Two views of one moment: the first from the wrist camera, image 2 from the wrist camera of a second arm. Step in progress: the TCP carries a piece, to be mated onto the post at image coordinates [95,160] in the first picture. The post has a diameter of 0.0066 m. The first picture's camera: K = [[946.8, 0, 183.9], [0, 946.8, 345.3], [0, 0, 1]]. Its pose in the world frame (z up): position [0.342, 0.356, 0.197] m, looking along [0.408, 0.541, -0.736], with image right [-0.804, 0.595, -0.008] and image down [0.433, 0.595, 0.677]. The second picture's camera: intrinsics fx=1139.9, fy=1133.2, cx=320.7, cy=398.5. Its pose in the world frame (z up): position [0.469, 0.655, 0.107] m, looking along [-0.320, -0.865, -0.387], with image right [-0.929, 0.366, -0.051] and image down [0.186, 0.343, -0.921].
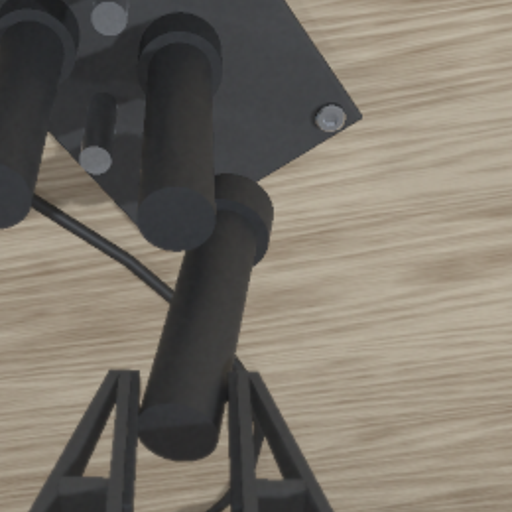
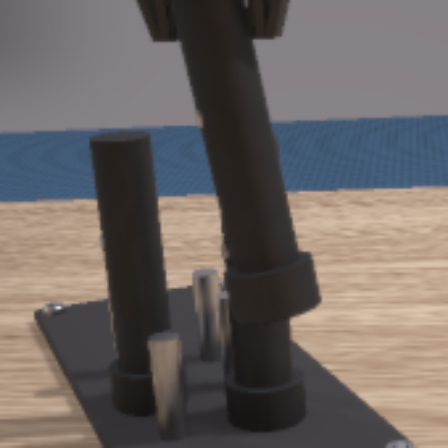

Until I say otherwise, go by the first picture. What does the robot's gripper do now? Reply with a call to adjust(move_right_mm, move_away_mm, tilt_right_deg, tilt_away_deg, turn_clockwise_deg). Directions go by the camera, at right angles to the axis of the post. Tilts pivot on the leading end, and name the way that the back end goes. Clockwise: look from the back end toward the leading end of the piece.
adjust(-28.2, -4.5, 9, 0, 0)
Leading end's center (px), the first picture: [230, 210]
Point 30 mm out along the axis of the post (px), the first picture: [82, 247]
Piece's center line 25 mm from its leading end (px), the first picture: [212, 285]
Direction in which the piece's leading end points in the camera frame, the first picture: [0.17, -0.66, 0.73]
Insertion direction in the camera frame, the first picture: [0.01, -0.68, 0.74]
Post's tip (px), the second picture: [163, 337]
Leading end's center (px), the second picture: [277, 310]
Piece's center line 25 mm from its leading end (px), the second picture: [249, 186]
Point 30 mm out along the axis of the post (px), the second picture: [148, 198]
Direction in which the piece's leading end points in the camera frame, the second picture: [0.20, 0.92, 0.33]
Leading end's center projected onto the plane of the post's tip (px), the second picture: [280, 352]
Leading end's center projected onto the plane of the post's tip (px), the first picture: [229, 185]
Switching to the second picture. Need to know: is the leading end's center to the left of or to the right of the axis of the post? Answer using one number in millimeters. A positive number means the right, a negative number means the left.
24
